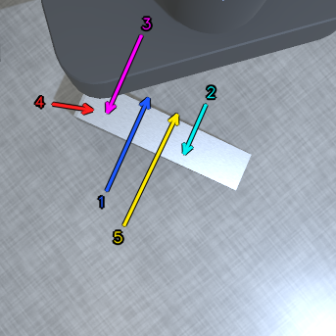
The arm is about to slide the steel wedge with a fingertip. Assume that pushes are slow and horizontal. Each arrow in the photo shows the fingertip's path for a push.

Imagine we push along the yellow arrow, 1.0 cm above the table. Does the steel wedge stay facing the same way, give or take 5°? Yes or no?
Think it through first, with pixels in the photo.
The push goes from (124, 225) to (176, 115).
In the photo, it goes mostly up.
The center of mass is at (144, 127).
The push's line passes right of the center of mass.
Pushing up, right of the center of mass, turns it counterclockwise.
Answer: No
